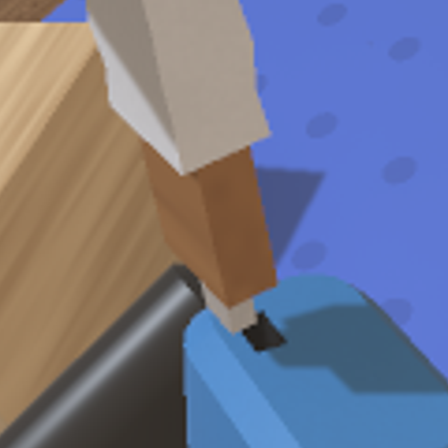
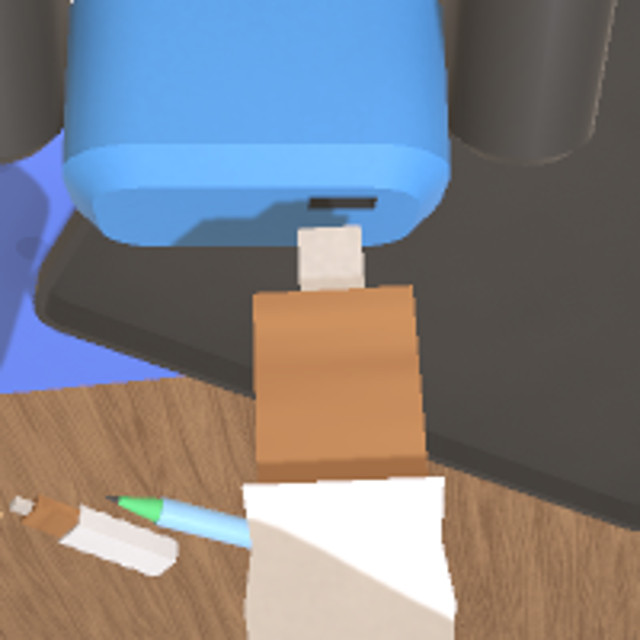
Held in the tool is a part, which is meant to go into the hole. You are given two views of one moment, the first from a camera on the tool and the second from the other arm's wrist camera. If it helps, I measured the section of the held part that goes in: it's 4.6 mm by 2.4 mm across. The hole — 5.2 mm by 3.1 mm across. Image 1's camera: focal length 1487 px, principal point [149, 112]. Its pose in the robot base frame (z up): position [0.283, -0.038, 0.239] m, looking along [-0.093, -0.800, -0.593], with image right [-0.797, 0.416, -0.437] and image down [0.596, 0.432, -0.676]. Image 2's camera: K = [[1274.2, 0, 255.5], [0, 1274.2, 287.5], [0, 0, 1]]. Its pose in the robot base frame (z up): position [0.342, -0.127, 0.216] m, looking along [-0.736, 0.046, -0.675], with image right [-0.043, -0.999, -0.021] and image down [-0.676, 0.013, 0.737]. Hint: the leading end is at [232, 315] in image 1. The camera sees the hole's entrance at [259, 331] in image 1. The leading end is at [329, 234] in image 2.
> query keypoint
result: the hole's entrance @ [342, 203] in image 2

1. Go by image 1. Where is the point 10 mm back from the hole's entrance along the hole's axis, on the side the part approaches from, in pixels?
[258, 235]
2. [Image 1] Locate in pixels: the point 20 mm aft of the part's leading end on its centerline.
[187, 118]
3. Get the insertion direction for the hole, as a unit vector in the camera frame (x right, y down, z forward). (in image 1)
[0.04, 0.87, 0.49]
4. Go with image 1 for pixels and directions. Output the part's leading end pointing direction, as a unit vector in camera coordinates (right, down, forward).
[0.20, 0.83, 0.52]
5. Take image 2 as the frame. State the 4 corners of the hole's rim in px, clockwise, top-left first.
[309, 196], [378, 196], [374, 210], [307, 210]
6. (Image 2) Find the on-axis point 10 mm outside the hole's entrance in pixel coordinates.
[344, 330]
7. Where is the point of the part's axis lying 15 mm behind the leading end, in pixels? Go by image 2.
[339, 428]
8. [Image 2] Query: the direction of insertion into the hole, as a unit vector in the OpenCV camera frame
[0.00, -0.96, 0.28]
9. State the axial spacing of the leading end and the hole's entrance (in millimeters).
3.6
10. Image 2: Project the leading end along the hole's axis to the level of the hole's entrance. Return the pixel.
[328, 189]
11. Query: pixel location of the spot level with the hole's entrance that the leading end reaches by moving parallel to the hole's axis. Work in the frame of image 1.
[232, 348]
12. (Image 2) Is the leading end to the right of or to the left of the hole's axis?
Left
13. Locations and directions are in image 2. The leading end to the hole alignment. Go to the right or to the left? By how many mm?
1.0 mm right
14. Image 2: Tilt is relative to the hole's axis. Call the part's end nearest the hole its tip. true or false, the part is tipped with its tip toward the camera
false
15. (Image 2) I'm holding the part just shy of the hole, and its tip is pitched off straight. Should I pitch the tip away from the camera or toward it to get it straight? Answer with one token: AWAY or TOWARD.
TOWARD
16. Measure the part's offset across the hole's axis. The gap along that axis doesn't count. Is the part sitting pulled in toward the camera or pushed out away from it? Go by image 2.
Pulled in toward the camera, 3.2 mm.
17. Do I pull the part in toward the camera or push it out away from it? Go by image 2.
Push it out away from the camera, 3.2 mm.
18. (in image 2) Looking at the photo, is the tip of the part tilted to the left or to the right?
To the left.
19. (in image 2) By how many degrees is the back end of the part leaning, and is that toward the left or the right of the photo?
2°, toward the right.
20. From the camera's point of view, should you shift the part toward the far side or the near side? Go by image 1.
The far side
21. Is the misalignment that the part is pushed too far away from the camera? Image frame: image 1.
No
